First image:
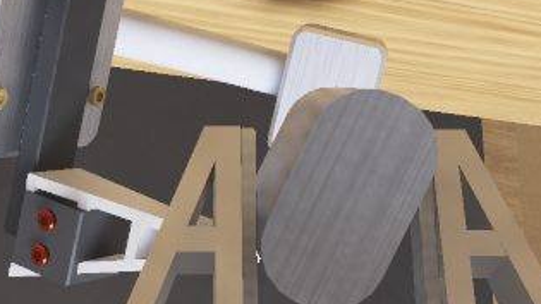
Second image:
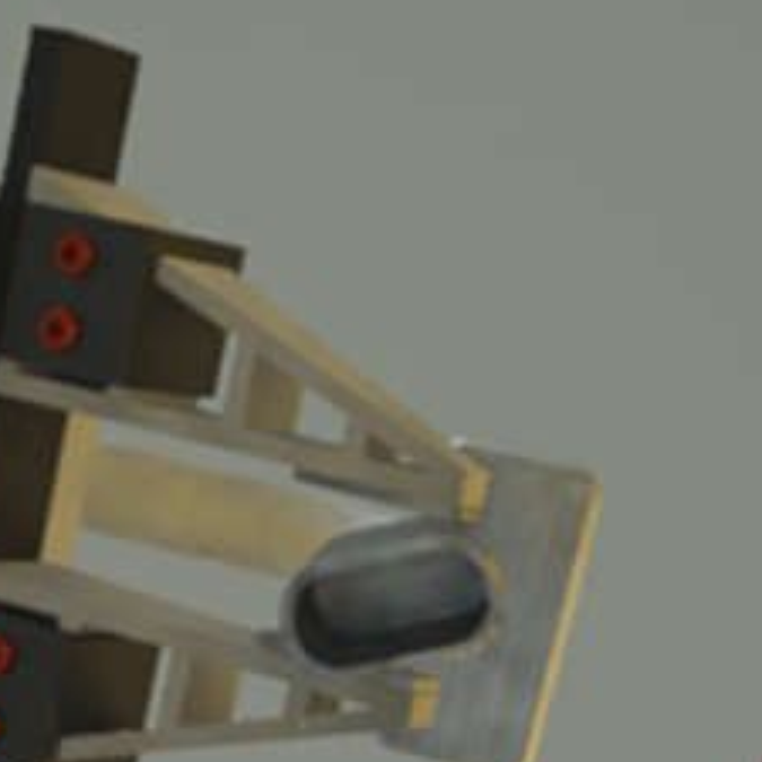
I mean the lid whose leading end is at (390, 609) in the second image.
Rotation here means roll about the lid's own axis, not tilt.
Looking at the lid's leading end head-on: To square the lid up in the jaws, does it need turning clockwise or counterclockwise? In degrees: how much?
25.5° clockwise

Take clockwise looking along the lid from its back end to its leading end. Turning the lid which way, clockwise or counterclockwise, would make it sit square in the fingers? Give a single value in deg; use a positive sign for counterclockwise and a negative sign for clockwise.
+25.5
